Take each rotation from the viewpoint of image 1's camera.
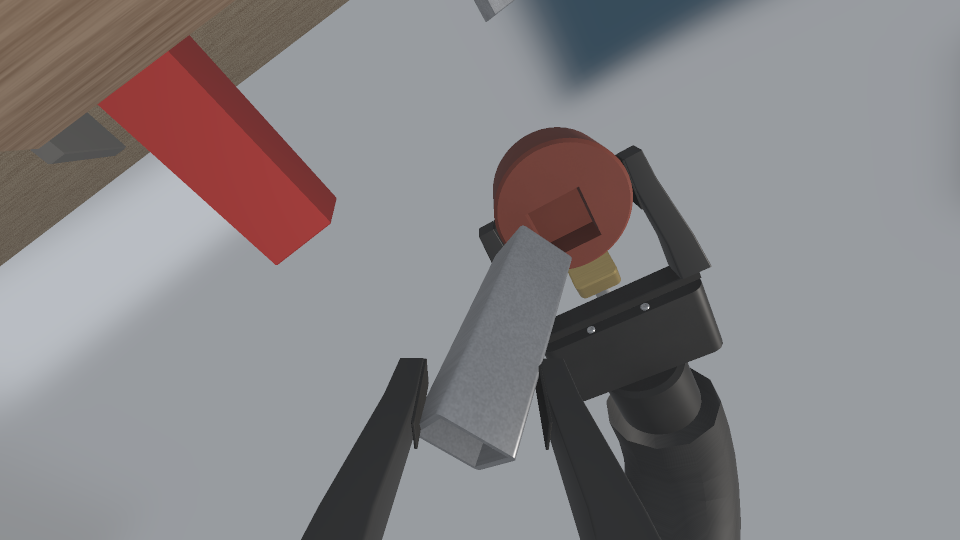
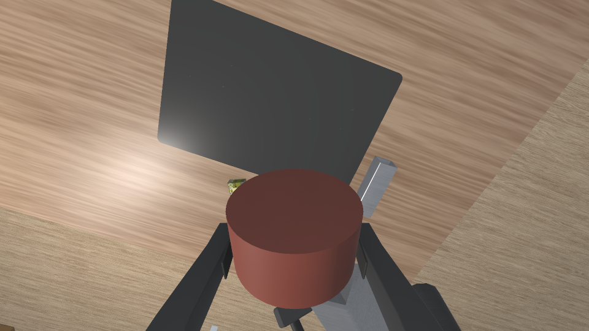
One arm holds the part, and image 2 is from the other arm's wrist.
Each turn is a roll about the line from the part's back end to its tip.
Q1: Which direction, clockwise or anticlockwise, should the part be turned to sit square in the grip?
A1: anticlockwise
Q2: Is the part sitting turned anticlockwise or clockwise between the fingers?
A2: clockwise
